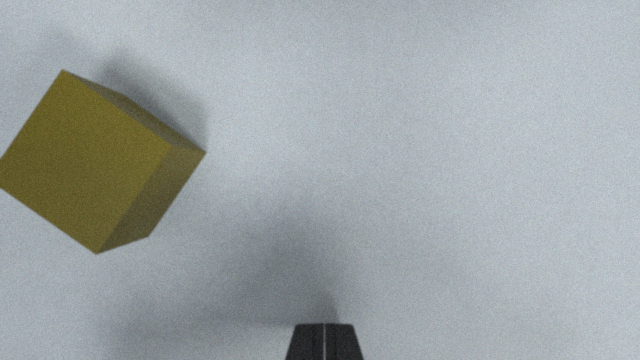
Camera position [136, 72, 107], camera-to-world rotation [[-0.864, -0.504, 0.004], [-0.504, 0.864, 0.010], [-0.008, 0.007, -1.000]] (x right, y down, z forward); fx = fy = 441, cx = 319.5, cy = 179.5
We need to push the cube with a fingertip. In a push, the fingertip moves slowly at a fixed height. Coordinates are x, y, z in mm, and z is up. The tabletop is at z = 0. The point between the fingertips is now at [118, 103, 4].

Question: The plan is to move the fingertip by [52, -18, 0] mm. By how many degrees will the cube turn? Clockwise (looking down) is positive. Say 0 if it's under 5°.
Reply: -17

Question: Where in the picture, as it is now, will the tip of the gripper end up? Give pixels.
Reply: [172, 151]

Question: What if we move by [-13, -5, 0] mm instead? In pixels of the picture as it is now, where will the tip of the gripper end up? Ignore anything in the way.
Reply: [384, 340]
